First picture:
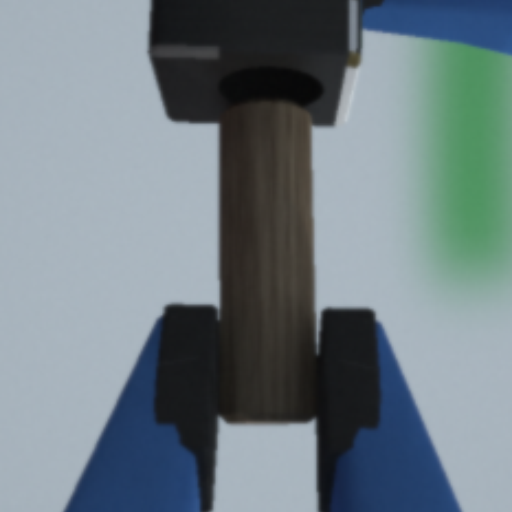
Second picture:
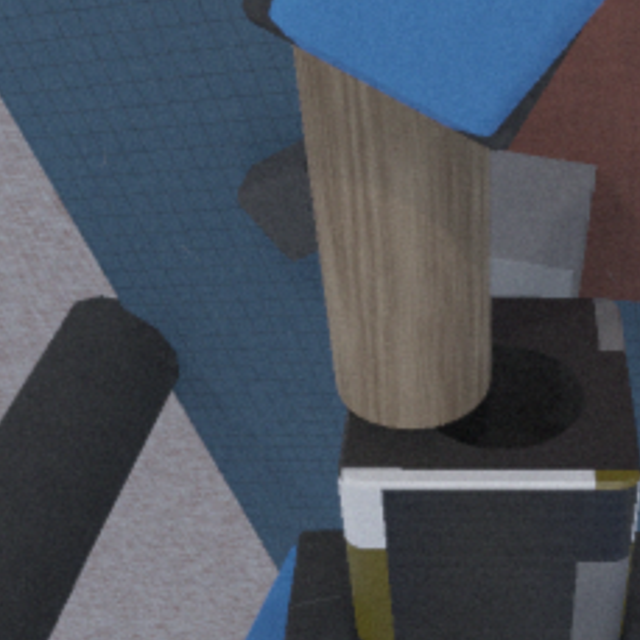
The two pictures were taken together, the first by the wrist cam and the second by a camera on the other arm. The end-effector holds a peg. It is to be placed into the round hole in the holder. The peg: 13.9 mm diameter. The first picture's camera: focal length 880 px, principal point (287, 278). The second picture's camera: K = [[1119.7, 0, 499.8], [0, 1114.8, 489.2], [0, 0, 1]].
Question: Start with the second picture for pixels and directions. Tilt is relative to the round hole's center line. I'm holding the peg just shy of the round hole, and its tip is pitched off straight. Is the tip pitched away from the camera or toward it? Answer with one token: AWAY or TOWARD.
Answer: AWAY
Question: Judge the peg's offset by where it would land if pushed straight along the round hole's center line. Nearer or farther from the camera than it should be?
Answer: farther
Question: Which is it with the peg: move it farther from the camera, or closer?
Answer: Move it closer to the camera, 1.1 mm.
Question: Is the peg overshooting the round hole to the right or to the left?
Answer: left
